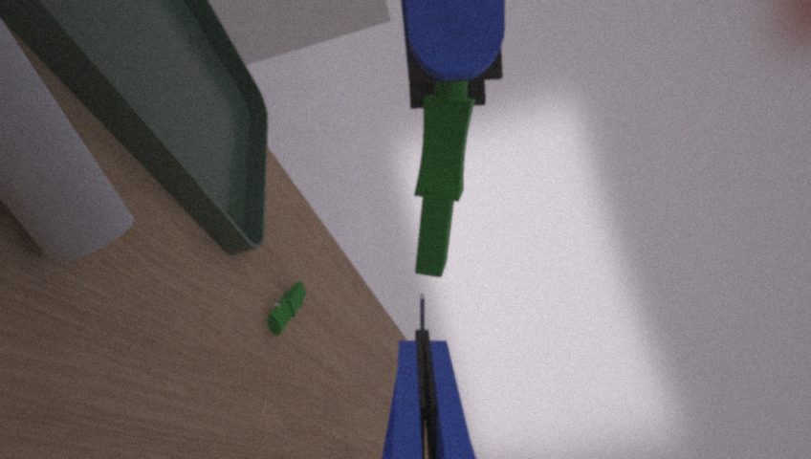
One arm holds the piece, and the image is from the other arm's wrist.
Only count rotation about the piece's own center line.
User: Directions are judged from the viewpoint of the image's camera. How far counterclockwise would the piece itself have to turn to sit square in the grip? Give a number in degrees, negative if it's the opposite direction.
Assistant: 10.0

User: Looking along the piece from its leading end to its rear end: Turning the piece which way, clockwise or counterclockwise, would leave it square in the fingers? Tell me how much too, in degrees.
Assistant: Clockwise, 10.0°

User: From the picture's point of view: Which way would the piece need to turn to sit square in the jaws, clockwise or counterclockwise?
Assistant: Counterclockwise

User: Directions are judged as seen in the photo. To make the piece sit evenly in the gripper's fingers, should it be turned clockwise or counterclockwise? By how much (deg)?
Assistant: Counterclockwise, 10.0°
